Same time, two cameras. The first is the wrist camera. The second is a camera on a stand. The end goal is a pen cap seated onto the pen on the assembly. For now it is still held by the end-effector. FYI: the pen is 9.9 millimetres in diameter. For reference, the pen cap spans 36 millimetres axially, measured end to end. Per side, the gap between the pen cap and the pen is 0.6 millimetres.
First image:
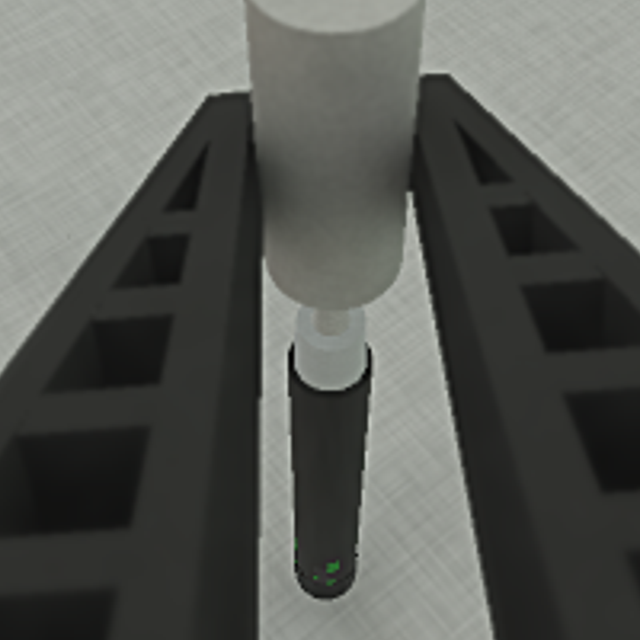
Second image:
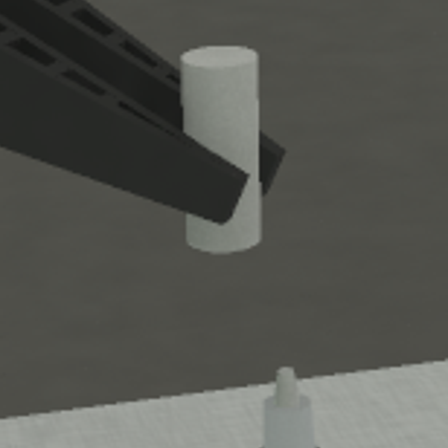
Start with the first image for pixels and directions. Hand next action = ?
Shift the pen cap 11.5 mm farther from the camera. Then slide it straight on.
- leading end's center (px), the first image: [333, 254]
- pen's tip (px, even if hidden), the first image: [331, 292]
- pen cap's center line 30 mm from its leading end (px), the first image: [334, 26]
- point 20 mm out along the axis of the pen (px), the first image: [333, 192]
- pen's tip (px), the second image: [285, 370]
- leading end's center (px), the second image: [223, 240]
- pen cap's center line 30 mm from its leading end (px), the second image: [219, 86]
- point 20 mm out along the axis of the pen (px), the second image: [281, 271]
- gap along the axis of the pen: 24.8 mm
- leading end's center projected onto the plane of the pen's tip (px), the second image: [229, 362]
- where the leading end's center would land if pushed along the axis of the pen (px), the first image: [330, 375]
